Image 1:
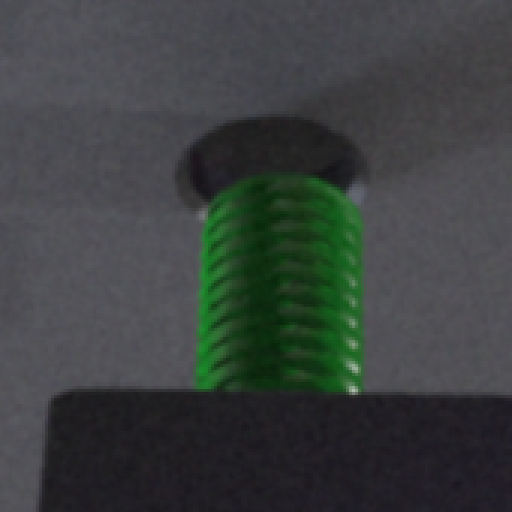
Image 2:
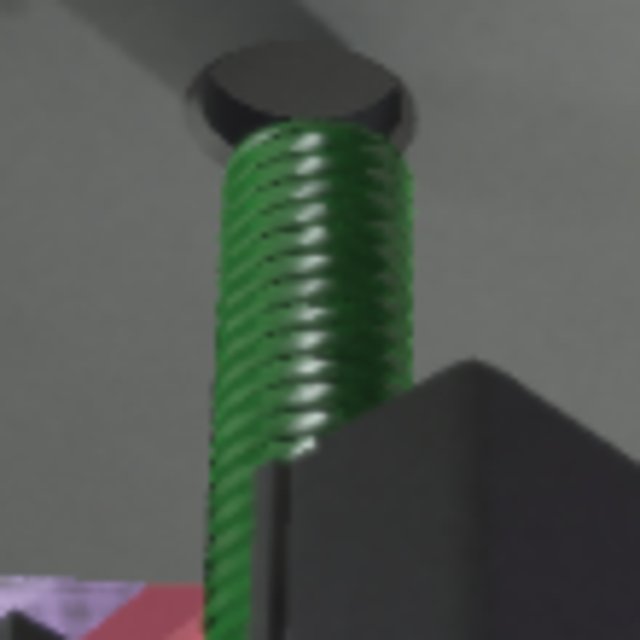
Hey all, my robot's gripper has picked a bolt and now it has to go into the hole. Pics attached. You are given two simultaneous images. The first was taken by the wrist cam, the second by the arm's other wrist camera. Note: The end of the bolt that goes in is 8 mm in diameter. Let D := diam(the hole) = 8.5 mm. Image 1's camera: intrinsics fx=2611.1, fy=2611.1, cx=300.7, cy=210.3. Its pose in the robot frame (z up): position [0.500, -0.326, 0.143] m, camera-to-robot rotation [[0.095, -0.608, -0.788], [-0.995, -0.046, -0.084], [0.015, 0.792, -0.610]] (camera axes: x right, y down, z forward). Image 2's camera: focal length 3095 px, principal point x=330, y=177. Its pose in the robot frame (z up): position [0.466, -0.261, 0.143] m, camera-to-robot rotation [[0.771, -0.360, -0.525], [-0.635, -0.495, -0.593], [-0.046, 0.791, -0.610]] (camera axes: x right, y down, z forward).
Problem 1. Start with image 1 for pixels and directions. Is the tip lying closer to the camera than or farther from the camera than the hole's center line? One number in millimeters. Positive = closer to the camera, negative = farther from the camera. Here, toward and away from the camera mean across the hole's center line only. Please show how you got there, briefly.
Image 1: tip at x=283, y=222, hole at x=272, y=179
Image 2: tip at x=318, y=178, hole at x=299, y=116
Let g be the gap along the axis, d the offset away from image 1's camera, and s the offset to the right in image 1
s ≈ 0.5 mm
In image 1 it looks 2.1 mm out along the axis: 0.78 g + 0.62 d = 2.1
In image 2 it looks 0.9 mm across the axis (right is positive): -0.67 d + 0.74 s = 0.9
Solving: g = 3.3 mm, d = -0.8 mm
Final answer: 0.8

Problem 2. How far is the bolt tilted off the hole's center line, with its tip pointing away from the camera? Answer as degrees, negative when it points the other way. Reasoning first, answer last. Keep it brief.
If it were straight, the bolt would be seen about 53° from end-on
It's seen about 48° from end-on
Its tail end leans 53 - 48 = 5° closer to the camera, so its tip points farther from the camera
Final answer: 5

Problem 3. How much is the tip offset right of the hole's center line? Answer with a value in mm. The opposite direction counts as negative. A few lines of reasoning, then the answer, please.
Tip at x=283, y=222, hole at x=272, y=179
Gap along the axis ≈ 3.4 mm
Pushed straight in, it lands at x=282, y=168
Its miss has a component of 10.0 px right
Scale that way ≈ 20.1 px/mm
Offset = 10.0 / 20.1 = 0.5 mm
Final answer: 0.5

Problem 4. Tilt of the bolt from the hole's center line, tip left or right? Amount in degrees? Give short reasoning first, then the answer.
Tip at x=283, y=222
10 mm back along its center line: x=279, y=384
If it were straight, that would be at x=285, y=393
The difference has a component of 6.2 px left
At about 21.55 px/mm, that's 6.2 / 21.55 = 0.3 mm
Its tail end leans asin(0.3 / 10) = 2° that way, so its tip points right
Final answer: Right, 2 deg
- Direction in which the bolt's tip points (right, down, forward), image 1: [0.01, -0.74, 0.67]
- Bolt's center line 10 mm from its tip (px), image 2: x=313, y=369
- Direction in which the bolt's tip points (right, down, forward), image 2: [0.01, -0.74, 0.67]
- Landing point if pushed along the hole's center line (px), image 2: x=322, y=113

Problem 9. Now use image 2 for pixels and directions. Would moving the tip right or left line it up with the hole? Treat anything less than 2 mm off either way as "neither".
neither

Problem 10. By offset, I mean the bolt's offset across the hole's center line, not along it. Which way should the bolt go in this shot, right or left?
It should go left.
